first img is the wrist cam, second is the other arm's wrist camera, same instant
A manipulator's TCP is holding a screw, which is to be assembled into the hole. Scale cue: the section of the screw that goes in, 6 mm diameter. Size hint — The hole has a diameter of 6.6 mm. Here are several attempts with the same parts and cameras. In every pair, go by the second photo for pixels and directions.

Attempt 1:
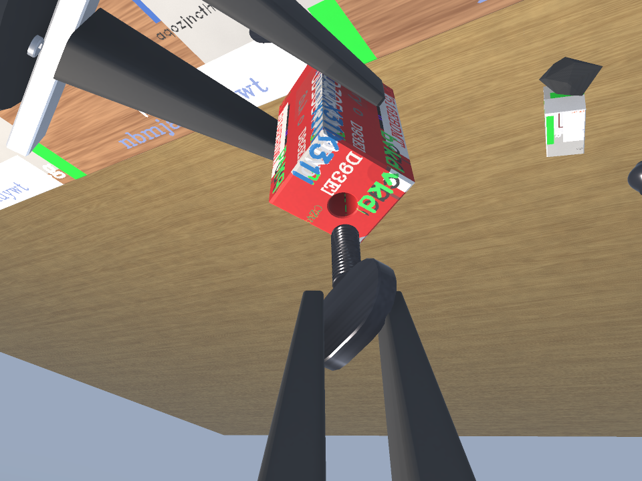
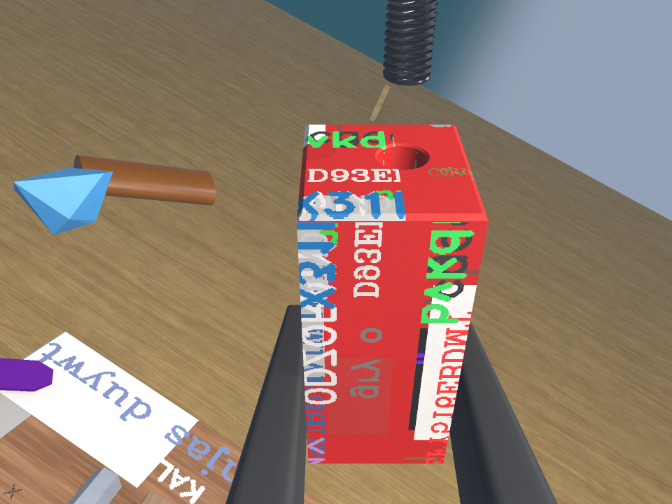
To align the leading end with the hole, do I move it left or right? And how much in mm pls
0 mm
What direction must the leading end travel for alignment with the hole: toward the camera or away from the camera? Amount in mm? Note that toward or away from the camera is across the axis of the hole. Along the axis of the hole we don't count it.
0 mm

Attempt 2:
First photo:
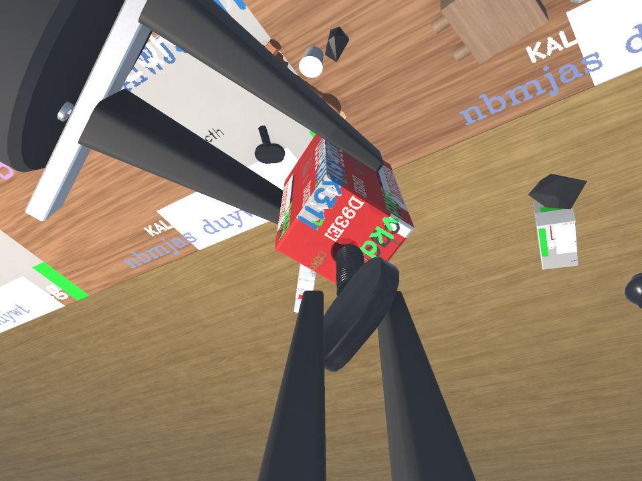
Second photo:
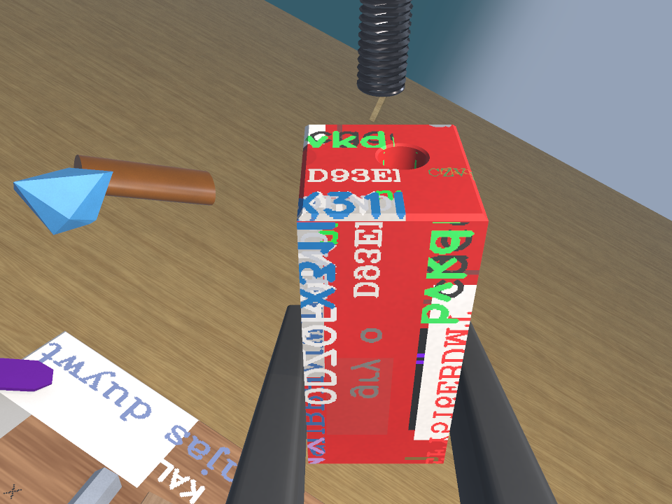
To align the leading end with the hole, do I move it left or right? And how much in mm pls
Right, 3 mm
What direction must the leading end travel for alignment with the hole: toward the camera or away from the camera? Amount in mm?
Away, 2 mm
